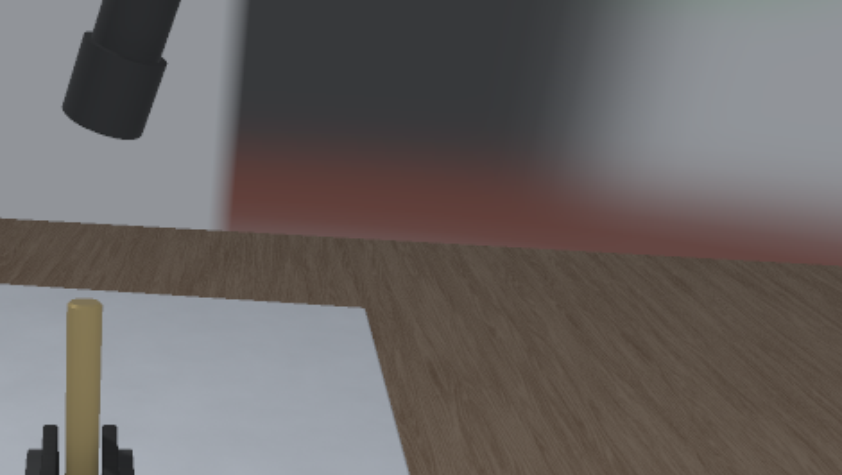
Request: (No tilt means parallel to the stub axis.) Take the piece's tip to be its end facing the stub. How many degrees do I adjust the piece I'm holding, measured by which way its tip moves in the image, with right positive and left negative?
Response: 17°
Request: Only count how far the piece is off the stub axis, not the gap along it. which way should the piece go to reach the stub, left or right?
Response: left
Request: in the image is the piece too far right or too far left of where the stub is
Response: too far right
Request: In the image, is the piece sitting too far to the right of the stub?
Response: Yes
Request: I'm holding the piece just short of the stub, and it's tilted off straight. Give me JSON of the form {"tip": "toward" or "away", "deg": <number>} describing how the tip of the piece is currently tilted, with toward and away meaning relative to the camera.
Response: {"tip": "away", "deg": 12}
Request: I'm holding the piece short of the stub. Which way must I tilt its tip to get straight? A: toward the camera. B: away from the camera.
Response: A
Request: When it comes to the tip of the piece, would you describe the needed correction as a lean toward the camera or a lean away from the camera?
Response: Toward
